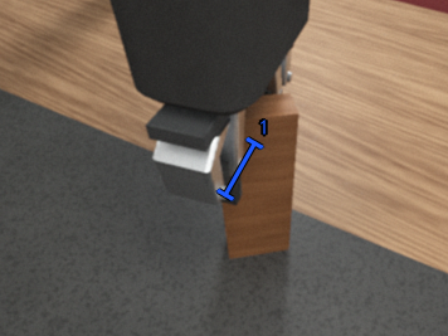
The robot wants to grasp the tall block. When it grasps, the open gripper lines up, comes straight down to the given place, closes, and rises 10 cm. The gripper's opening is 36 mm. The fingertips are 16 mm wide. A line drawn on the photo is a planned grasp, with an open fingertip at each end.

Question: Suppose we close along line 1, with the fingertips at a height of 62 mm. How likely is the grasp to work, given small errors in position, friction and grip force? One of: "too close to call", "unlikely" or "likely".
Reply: likely
